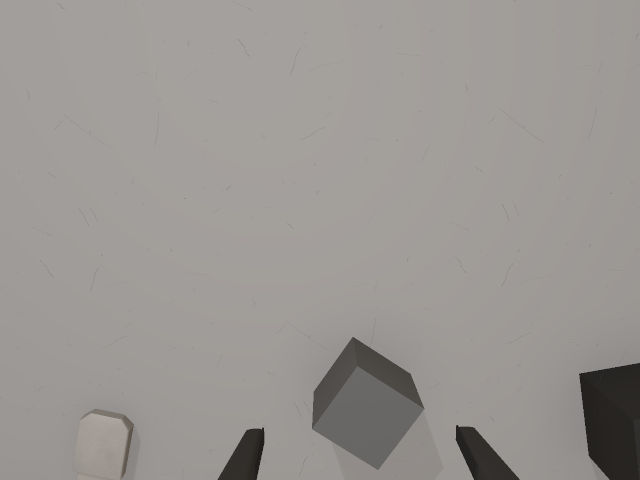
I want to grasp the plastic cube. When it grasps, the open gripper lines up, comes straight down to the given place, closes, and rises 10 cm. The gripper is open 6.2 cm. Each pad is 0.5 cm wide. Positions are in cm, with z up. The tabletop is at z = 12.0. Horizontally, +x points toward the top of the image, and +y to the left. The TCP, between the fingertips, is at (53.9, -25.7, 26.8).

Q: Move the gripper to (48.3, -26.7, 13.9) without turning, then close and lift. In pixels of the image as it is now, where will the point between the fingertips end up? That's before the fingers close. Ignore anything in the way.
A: (360, 402)

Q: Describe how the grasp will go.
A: It's held firmly, and lifts cleanly.

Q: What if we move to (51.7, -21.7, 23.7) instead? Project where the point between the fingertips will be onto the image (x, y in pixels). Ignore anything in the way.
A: (252, 442)
